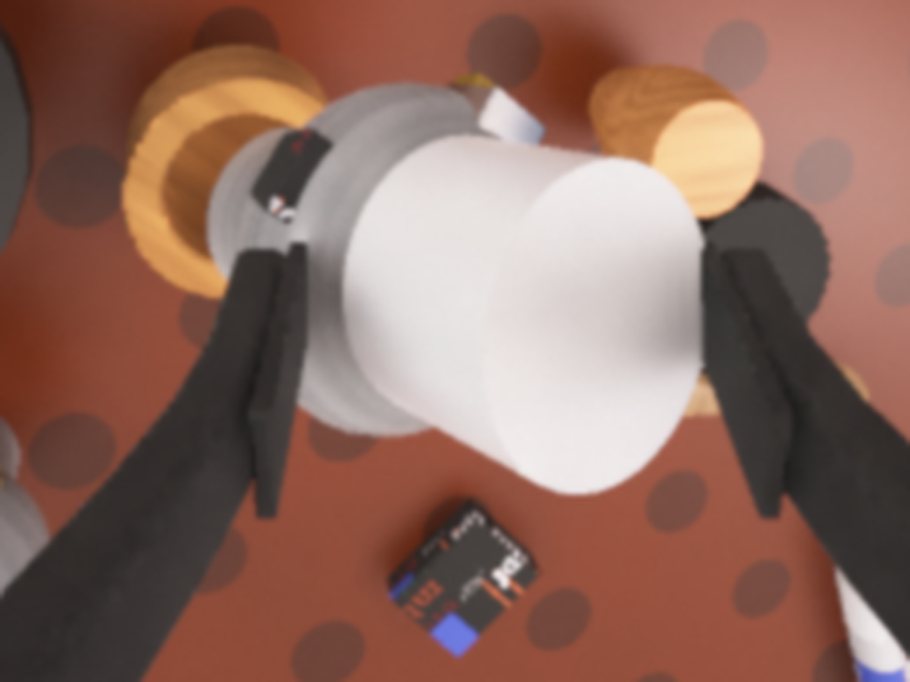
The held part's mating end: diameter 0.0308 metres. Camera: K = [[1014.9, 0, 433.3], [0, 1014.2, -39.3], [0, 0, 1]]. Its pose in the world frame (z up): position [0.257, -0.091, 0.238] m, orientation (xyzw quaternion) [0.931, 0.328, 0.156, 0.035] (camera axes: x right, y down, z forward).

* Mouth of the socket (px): (245, 191)
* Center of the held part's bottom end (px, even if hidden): (284, 212)
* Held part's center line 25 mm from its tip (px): (358, 238)
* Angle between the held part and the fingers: 41°
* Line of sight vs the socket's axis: 23°
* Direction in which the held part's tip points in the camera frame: [-0.60, 0.04, 0.80]
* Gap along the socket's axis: 24.7 mm
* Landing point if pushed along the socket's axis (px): (268, 163)
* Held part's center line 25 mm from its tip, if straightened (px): (304, 277)
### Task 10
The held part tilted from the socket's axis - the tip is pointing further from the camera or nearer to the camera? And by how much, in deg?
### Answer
6° further
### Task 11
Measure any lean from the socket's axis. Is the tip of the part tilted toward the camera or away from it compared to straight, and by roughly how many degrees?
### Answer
Away from the camera, 6°
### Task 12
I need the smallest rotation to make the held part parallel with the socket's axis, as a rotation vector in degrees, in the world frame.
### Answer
[22, -10, 0]
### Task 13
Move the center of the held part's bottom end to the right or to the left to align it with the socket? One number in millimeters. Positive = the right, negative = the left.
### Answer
-5.9
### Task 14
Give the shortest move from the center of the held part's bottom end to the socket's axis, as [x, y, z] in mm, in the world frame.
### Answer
[-0.2, -7.3, 0.0]
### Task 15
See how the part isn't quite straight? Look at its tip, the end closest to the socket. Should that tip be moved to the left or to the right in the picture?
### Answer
Right
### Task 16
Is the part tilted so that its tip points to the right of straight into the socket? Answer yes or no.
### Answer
no
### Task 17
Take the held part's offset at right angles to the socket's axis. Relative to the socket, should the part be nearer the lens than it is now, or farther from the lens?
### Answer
Farther
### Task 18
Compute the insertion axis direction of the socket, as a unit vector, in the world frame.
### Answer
[0.00, 0.00, -1.00]
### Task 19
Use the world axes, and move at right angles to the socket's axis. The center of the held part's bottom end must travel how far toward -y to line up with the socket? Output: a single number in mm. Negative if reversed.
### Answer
7.3
